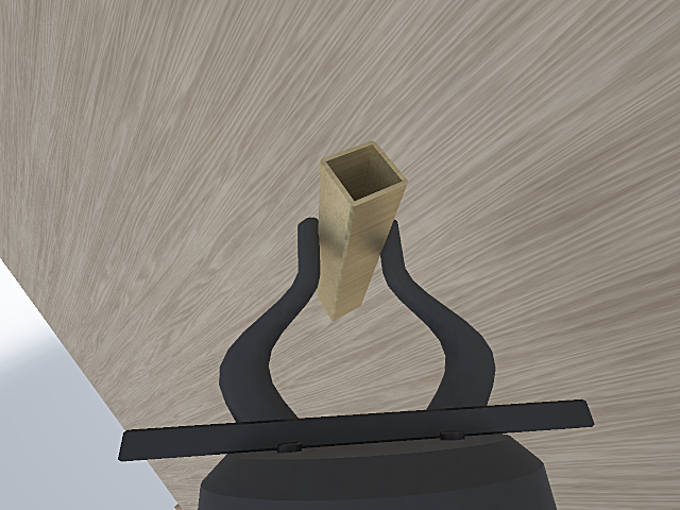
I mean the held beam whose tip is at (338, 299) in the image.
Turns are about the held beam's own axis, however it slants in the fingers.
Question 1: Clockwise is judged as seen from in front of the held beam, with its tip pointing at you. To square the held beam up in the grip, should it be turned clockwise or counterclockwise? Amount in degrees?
Counterclockwise, 26.4 degrees
